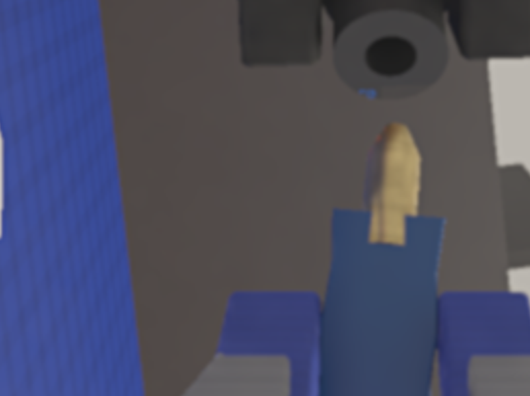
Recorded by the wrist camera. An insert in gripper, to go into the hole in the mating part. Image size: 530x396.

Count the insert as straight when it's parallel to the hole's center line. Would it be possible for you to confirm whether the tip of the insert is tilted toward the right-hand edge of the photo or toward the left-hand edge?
It is tilted toward the right-hand edge.

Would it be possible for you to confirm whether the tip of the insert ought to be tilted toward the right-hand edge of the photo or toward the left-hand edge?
It ought to be tilted toward the left-hand edge.

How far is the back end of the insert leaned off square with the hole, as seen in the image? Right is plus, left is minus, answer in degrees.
-8.1°

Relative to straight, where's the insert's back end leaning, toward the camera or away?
It's leaning away from the camera.

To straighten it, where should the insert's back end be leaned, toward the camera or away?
It should be leaned toward the camera.
